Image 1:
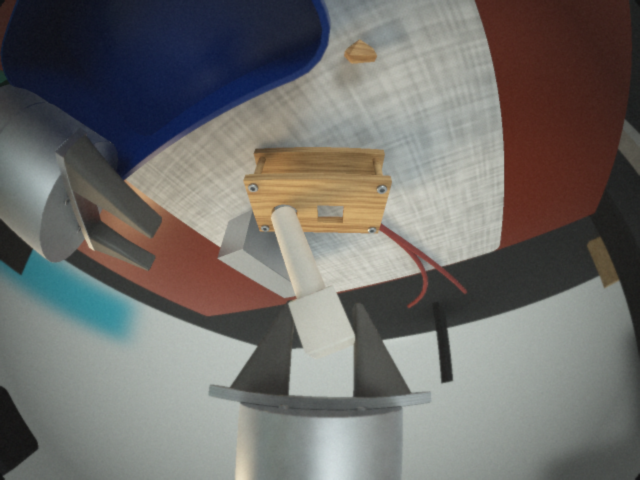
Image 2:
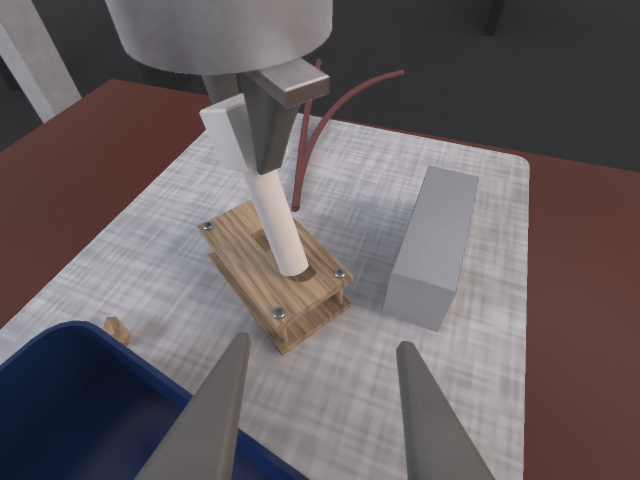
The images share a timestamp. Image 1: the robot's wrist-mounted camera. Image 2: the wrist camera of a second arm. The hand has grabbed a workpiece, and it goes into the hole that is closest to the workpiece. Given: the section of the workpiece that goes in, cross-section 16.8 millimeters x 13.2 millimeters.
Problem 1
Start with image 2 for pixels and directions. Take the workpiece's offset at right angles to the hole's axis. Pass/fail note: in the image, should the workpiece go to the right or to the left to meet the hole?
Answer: To the right

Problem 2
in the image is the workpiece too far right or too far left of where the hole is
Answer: too far left

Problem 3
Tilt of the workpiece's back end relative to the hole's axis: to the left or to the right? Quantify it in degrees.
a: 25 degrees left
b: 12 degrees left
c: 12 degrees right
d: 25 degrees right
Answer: b

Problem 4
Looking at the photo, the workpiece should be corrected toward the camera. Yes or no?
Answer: No

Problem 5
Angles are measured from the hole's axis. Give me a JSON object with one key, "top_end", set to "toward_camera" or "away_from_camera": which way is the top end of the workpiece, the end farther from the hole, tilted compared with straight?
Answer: {"top_end": "away_from_camera"}

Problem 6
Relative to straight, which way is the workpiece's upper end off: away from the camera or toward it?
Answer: Its upper end is off away from the camera.

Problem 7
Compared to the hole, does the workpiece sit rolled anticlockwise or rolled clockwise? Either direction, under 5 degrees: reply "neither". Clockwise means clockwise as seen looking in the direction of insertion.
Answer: Anticlockwise

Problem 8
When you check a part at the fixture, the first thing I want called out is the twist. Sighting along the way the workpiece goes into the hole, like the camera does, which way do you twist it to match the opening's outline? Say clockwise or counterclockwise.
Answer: clockwise
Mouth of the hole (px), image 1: (284, 214)
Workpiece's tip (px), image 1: (283, 215)
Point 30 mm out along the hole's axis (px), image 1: (279, 250)
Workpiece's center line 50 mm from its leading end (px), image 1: (306, 279)
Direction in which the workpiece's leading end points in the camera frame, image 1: [-0.34, -0.76, 0.56]
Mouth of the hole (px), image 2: (300, 268)
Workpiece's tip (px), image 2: (294, 266)
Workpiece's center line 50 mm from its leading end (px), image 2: (265, 186)
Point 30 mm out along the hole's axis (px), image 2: (297, 233)
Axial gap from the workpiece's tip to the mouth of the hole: 5 mm
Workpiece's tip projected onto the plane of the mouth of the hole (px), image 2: (295, 271)
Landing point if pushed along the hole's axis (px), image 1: (284, 210)
